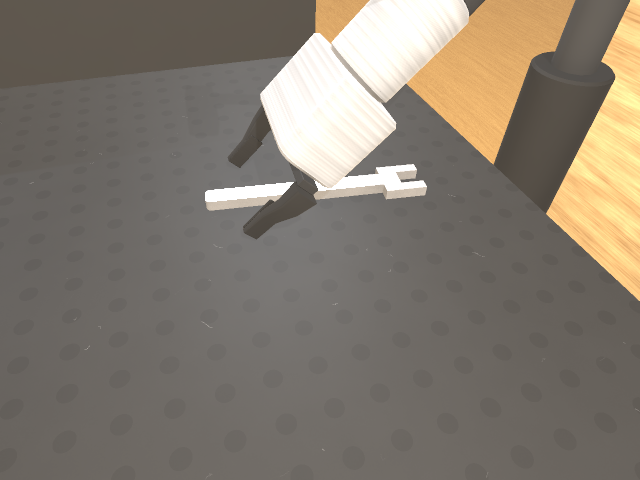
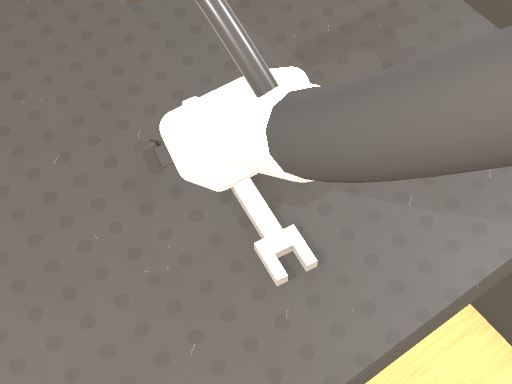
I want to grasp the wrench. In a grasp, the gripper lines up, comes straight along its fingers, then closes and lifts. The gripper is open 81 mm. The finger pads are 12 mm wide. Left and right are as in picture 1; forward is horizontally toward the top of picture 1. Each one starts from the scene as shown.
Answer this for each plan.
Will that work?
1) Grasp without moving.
Yes.
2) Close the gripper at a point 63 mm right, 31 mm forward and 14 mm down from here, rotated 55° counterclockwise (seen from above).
No.
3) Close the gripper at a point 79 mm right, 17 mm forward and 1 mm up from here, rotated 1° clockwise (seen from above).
Yes.
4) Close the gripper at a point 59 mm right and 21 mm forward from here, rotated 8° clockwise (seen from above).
Yes.
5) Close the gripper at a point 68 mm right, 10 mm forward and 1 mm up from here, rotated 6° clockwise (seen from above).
Yes.
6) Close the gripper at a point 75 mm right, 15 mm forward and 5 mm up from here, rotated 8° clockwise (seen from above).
No.
